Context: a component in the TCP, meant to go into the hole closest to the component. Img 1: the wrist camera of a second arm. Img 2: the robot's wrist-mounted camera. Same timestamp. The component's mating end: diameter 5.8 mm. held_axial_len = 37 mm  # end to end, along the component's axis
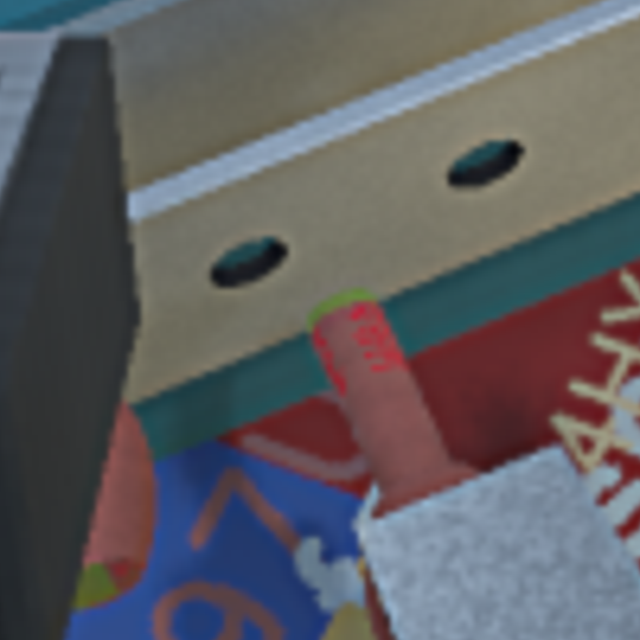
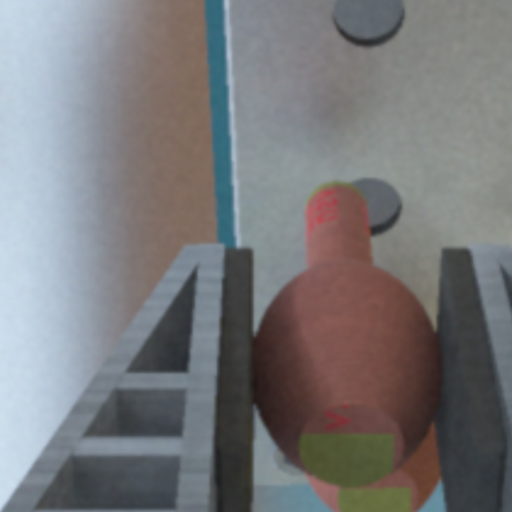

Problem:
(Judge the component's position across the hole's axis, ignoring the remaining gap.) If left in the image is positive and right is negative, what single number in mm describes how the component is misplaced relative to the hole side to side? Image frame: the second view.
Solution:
+3 mm
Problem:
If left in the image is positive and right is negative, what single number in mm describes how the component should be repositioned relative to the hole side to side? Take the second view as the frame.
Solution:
-3 mm
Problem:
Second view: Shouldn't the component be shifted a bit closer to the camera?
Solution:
No
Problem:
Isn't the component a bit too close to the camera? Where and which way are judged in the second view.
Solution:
Yes
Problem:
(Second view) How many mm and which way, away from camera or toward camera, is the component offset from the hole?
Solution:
5 mm toward the camera.
